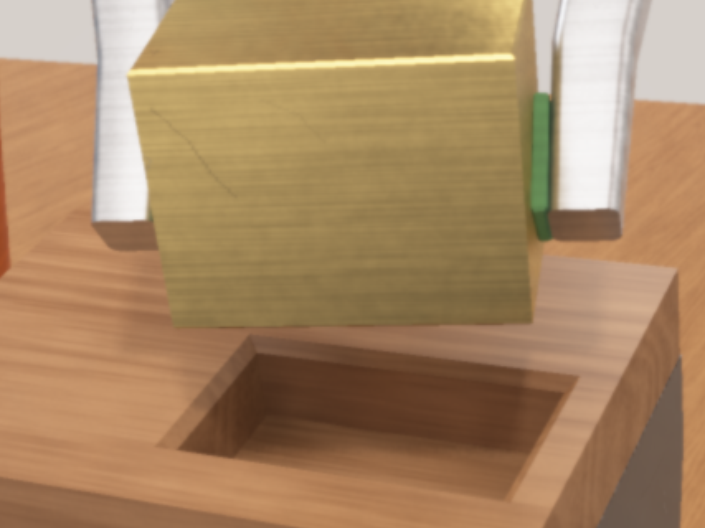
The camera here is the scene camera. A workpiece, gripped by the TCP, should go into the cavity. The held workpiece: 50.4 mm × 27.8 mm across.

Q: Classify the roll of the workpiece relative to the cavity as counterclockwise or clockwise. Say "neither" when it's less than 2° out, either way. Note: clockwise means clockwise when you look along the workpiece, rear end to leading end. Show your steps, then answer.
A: Across its leading end, its midline runs from (199, 281) to (537, 275)
Matched to the cavity, that would run from (213, 261) to (528, 296)
So it's rolled about 14° counterclockwise
Final answer: counterclockwise
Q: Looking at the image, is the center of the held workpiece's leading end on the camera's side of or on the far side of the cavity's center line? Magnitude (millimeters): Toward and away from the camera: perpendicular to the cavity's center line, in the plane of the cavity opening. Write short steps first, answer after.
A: Leading end at (365, 278), cavity at (368, 411)
Gap along the axis ≈ 20.3 mm
Pushed straight in, it lands at (379, 396)
Its miss has a component of 13.7 px away from the camera
Scale that way ≈ 3.65 px/mm
Offset = 13.7 / 3.65 = 3.8 mm
Final answer: 3.8 mm to the far side
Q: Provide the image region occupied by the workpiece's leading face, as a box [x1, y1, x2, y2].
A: [177, 230, 543, 328]
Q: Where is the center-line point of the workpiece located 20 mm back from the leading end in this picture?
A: (349, 153)
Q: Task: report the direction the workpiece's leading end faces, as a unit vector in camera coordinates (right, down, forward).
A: [0.11, 0.85, 0.51]
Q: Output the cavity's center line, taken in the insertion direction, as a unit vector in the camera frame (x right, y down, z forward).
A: [0.11, 0.85, 0.51]
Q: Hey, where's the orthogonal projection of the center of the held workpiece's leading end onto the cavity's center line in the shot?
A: (353, 292)
